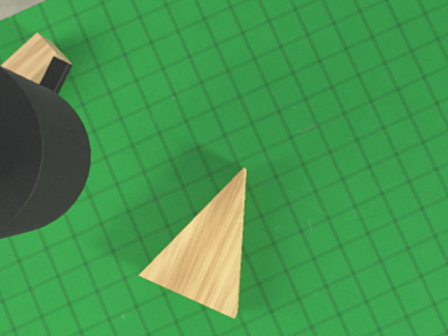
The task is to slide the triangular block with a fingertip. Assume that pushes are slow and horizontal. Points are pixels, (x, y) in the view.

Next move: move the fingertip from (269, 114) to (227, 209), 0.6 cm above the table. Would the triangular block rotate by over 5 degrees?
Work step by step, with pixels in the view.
In the view, it goes mostly down.
The center of mass is at (208, 251).
The push's line passes through the center of mass.
Pushing down, through the center of mass, slides it with almost no turn.
Answer: No
